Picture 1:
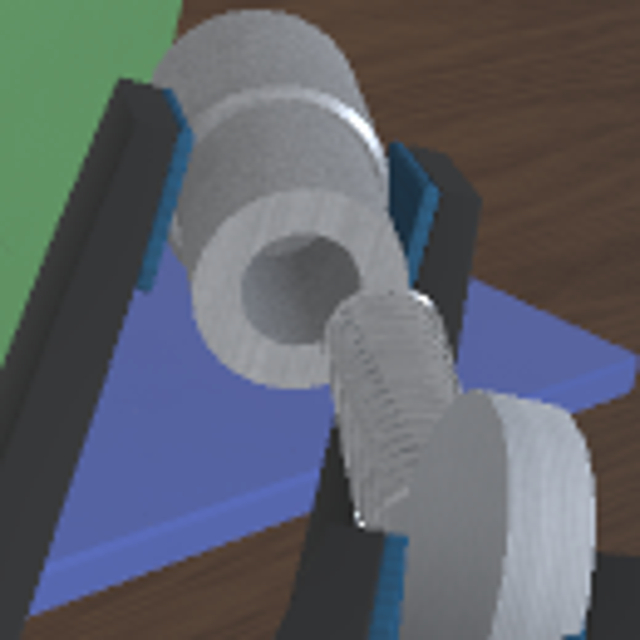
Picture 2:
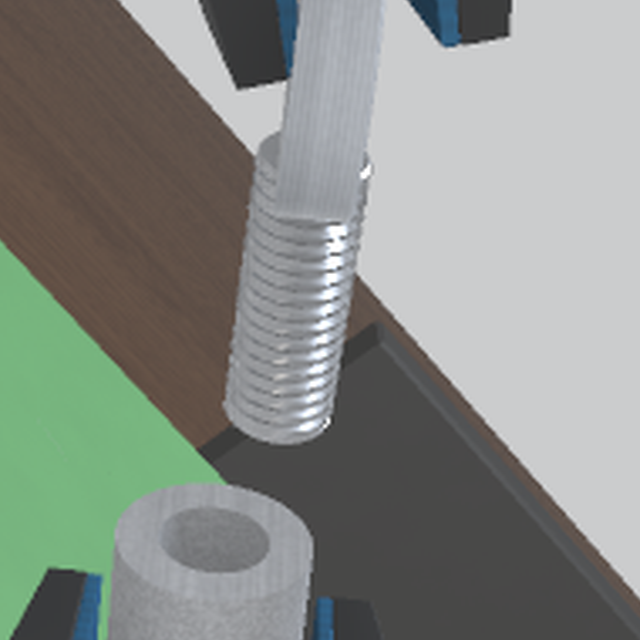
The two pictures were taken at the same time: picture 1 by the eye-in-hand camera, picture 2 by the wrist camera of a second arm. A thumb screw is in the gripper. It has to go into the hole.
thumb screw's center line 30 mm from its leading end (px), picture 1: [436, 565]
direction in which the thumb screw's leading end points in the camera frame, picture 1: [-0.17, -0.38, 0.91]
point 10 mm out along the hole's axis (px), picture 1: [315, 341]

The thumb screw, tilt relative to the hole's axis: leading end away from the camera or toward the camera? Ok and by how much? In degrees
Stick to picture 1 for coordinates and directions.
toward, 7°

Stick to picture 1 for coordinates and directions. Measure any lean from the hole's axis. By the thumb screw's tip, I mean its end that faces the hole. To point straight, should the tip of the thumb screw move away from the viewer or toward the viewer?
away
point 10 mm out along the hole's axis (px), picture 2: [223, 446]
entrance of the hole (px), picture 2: [214, 539]
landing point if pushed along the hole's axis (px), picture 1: [361, 271]
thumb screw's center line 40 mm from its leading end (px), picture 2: [334, 18]
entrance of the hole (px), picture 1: [301, 289]
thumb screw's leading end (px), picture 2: [277, 411]
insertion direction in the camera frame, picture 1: [-0.19, -0.26, 0.95]
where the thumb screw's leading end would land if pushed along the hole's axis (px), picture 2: [264, 527]
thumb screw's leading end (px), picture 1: [382, 334]

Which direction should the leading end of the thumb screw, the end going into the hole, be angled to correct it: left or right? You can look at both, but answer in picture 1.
left
